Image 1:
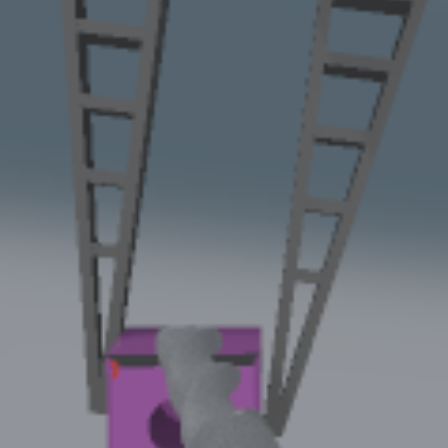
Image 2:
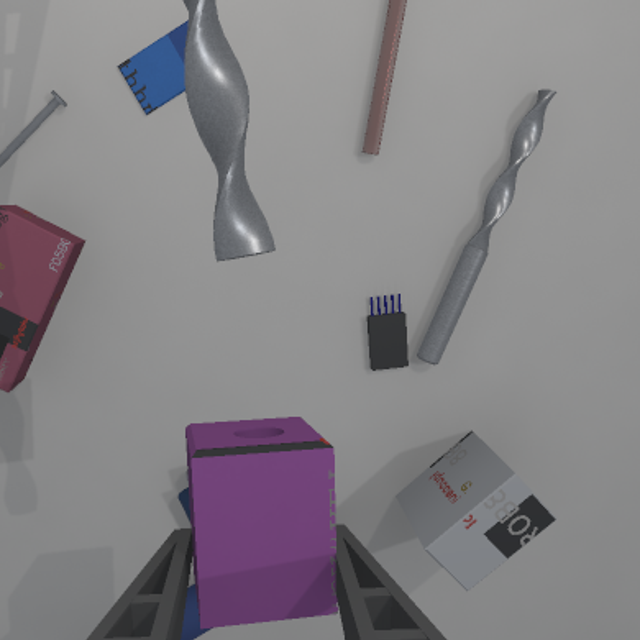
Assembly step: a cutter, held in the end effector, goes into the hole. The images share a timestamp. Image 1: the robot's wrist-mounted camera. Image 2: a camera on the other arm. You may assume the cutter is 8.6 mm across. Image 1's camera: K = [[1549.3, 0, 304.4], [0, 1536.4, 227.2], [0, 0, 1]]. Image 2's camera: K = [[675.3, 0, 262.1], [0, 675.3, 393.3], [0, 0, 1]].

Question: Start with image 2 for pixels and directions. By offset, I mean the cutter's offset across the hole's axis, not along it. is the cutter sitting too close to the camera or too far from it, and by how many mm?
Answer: too close to the camera, 18 mm
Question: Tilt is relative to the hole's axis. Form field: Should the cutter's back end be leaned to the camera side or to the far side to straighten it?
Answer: The back end should be leaned 2° to the camera side.
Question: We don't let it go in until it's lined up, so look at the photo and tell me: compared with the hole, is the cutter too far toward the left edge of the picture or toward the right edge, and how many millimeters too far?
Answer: Toward the left edge, 1 mm
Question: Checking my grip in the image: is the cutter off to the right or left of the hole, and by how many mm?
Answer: Left, 1 mm
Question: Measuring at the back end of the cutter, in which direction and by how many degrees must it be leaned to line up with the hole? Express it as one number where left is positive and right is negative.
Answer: -8°
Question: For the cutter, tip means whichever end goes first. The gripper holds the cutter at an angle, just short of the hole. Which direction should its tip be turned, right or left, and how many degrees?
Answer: Left, 8 degrees
